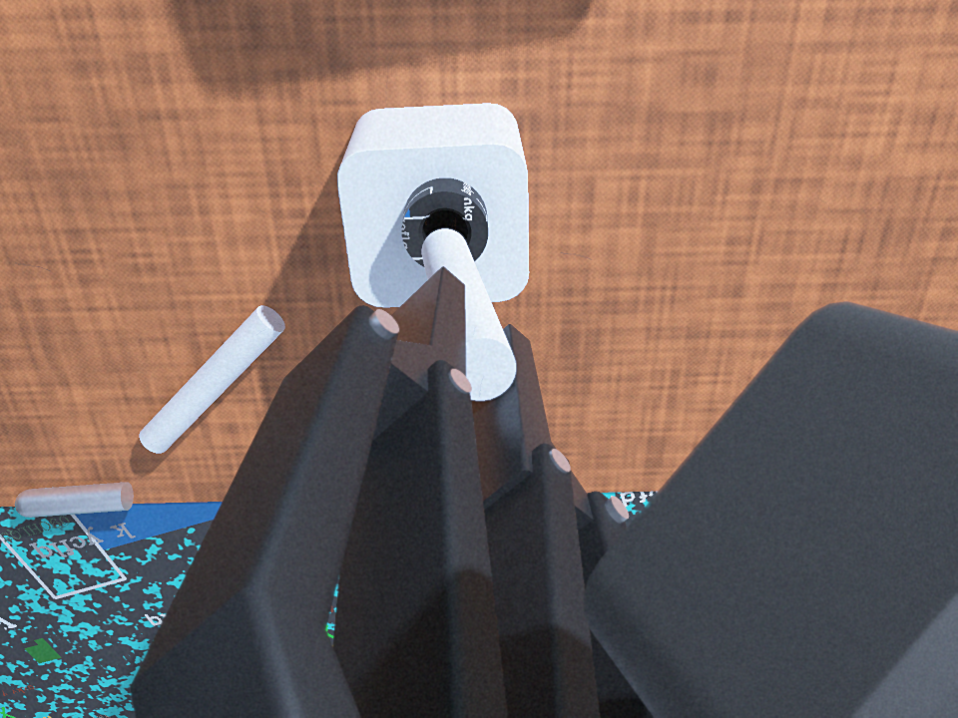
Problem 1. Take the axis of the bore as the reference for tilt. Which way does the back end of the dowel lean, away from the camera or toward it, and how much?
Toward the camera, 8 degrees.
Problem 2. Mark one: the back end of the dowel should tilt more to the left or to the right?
left
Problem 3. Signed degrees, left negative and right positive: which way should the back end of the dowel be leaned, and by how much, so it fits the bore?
-6°
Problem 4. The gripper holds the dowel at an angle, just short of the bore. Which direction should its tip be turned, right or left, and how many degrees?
Right, 6 degrees
